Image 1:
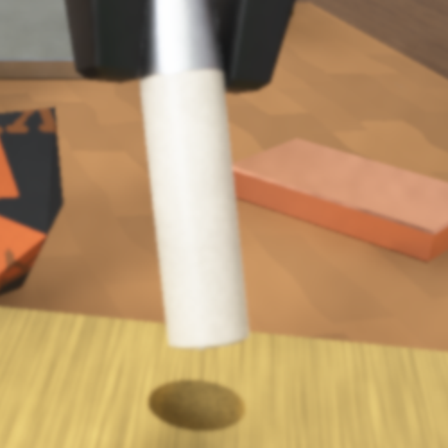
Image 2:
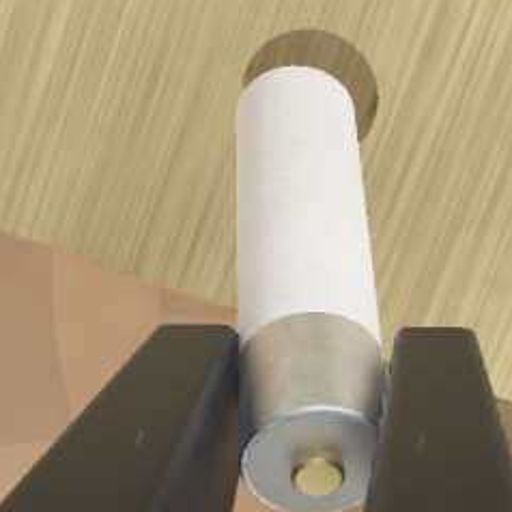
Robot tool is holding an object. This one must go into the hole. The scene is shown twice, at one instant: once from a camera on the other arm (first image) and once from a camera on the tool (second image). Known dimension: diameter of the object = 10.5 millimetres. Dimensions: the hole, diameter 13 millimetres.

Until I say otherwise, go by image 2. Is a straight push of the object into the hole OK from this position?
Not yet. Swing the object's back end 4° left and 23° up in the image, pivoting on its leading end. Shift the object 0.9 mm right. Then slide it straight in.
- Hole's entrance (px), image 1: (196, 404)
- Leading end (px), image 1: (209, 342)
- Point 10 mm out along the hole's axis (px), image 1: (203, 337)
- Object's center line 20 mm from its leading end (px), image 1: (192, 187)
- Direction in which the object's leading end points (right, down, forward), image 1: [0.11, 0.99, 0.12]
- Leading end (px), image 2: (295, 114)
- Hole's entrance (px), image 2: (309, 97)
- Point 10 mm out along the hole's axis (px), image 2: (305, 114)
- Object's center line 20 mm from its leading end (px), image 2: (303, 250)
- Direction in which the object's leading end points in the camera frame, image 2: [-0.17, -0.63, 0.76]
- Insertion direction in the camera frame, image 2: [-0.11, -0.28, 0.95]
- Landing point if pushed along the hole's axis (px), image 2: (300, 97)
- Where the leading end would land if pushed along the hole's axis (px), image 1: (203, 403)
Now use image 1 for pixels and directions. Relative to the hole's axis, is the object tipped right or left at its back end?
Left
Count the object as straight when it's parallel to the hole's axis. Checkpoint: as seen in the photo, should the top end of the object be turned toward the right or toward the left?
right
